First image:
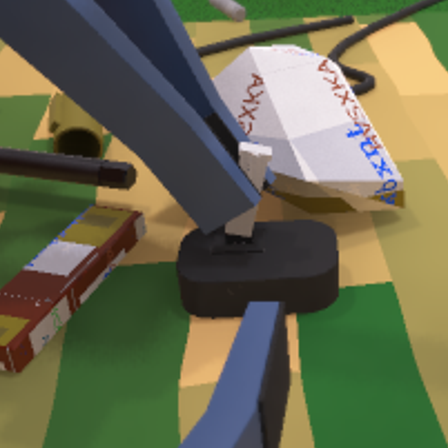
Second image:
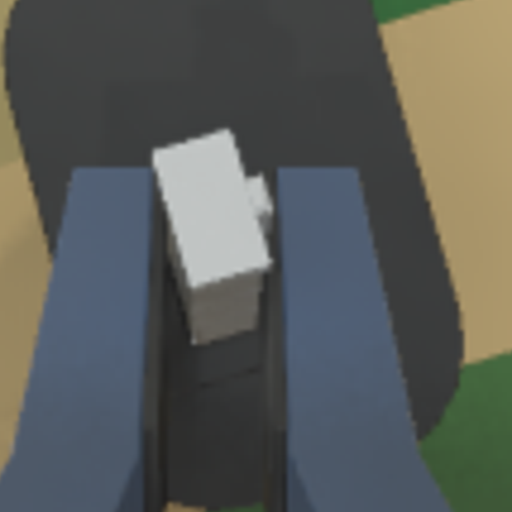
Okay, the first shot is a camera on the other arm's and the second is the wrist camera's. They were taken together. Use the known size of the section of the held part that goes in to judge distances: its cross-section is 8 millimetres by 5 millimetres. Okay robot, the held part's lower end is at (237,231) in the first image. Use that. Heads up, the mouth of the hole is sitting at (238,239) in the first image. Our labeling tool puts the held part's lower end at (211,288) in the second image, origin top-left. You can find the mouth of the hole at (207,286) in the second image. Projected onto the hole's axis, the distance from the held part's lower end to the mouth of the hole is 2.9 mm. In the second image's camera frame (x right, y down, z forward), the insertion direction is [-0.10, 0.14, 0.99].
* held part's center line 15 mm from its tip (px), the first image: (247,190)
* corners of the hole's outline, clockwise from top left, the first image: (225,234), (253,233), (252,243), (224,244)
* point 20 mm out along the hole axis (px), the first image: (233,183)
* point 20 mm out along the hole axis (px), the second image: (233,301)
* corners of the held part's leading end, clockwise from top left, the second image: (167,250), (227,232), (255,328), (195,346)
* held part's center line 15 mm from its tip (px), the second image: (211,250)
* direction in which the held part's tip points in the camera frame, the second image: [0.00, 0.37, 0.93]
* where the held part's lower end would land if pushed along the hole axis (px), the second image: (208,286)
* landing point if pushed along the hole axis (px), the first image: (238,239)

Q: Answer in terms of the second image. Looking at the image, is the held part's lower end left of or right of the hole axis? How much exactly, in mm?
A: 0.0 mm

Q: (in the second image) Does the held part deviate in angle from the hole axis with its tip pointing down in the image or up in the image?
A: down

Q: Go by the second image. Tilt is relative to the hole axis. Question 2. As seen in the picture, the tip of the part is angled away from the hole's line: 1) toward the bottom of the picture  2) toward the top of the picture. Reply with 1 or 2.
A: 1

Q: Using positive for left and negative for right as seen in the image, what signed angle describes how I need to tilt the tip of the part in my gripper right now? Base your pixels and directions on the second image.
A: 5°

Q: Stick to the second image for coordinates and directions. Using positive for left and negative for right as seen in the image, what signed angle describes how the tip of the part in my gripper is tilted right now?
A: -5°

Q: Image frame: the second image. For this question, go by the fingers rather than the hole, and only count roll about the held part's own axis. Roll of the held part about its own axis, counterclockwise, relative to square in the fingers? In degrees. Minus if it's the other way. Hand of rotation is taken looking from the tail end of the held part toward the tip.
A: 16
